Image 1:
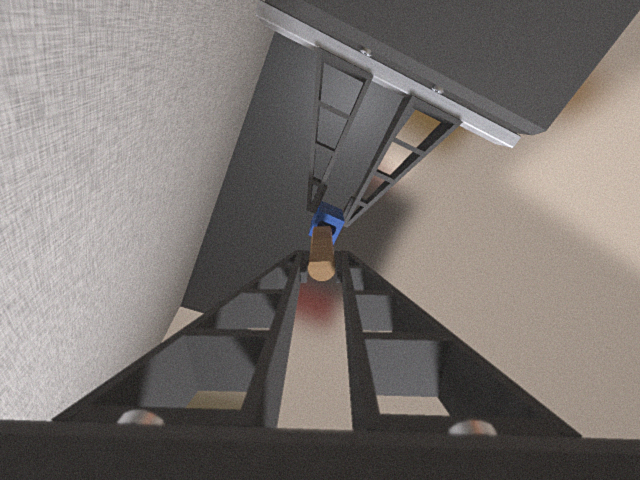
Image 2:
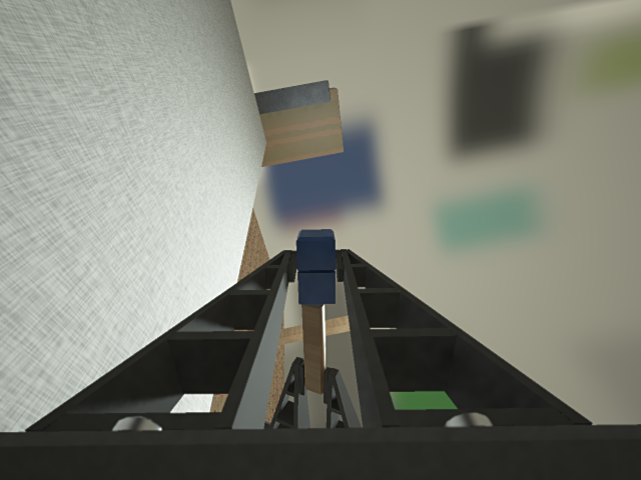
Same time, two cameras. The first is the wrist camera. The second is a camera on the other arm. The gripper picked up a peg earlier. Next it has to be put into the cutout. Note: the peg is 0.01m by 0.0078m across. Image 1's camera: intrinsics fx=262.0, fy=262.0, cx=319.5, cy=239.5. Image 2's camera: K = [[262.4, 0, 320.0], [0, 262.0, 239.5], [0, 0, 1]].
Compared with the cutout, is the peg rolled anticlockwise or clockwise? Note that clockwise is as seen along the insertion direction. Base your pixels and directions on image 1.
Anticlockwise
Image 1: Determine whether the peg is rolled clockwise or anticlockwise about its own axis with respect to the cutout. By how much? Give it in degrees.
Anticlockwise, 25°
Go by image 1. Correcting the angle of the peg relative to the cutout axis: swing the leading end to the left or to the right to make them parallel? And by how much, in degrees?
Right, 1°
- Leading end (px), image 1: (322,231)
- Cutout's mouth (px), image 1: (326,228)
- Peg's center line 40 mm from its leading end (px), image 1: (321,264)
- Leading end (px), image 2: (313,303)
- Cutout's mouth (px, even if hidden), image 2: (317,295)
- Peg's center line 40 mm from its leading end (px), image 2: (315,380)
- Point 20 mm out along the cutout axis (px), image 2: (318,335)
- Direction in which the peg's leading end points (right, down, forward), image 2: [-0.02, -0.97, -0.25]
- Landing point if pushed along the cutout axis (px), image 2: (312,294)
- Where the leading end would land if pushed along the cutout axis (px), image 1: (322,228)
